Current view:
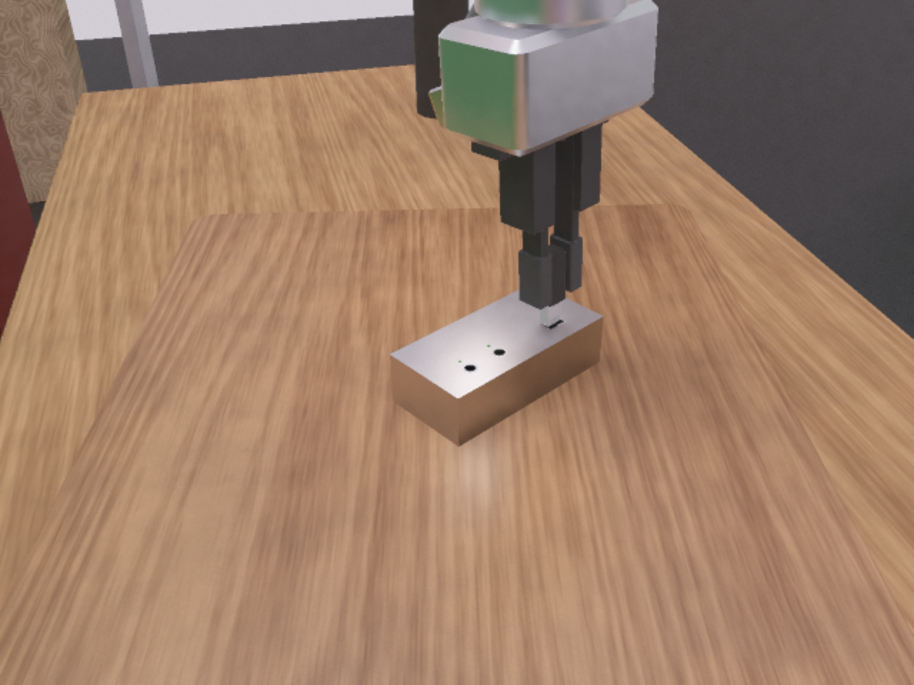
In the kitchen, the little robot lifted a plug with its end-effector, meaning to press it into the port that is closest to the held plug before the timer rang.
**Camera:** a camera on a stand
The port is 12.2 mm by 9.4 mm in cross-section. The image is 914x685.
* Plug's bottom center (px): [550, 321]
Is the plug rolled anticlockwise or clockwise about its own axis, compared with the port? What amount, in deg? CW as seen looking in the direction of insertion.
Hard to tell from this view: probably between 4 degrees clockwise and 28 degrees anticlockwise. I'd look again from closer, or from another side.
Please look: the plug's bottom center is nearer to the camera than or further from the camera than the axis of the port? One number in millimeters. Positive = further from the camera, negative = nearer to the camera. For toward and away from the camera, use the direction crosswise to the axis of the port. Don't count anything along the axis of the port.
-2.4
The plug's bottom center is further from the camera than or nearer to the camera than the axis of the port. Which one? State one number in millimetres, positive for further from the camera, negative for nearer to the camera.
-2.4
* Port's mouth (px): [553, 322]
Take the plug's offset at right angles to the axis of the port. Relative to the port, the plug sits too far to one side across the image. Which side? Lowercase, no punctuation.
left
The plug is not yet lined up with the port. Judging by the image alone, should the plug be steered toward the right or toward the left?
Toward the right
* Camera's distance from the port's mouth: 55.6 cm
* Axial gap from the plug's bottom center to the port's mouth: 2.6 mm
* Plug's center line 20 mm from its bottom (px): [550, 291]
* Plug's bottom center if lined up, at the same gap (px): [553, 319]
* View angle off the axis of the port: 58 degrees
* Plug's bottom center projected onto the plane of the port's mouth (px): [550, 324]
